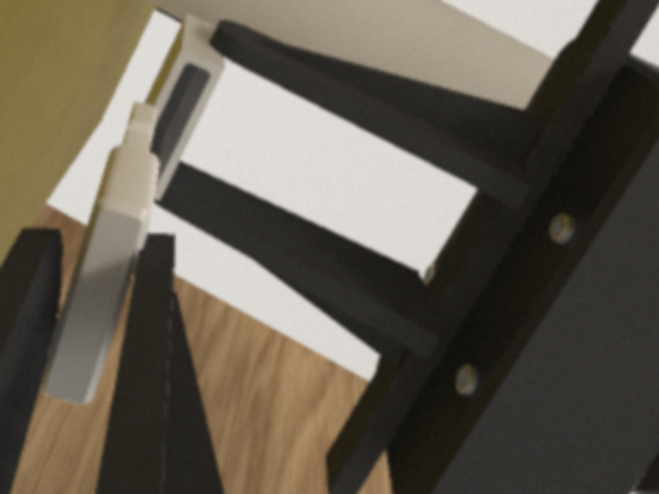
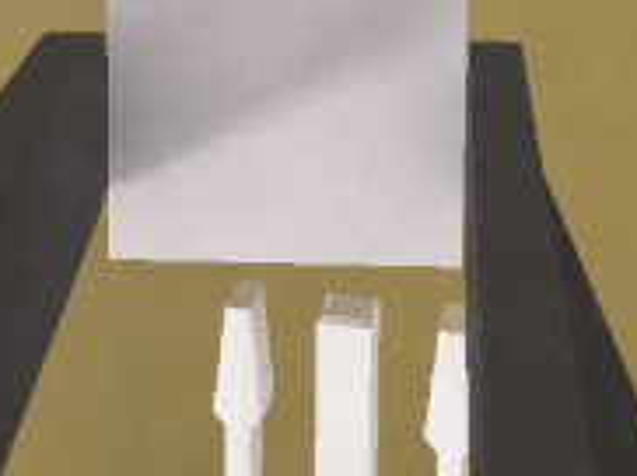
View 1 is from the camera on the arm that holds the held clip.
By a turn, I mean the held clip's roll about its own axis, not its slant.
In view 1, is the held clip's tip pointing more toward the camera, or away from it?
Away

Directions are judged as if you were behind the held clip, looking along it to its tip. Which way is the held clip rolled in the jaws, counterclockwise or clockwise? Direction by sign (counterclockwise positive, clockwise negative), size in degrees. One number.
-15

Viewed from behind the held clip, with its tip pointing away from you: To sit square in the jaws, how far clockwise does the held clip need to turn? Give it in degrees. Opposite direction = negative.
-15

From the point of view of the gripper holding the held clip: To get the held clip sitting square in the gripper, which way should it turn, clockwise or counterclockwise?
Counterclockwise

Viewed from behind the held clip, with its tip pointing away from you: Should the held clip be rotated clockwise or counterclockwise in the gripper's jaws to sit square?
Counterclockwise
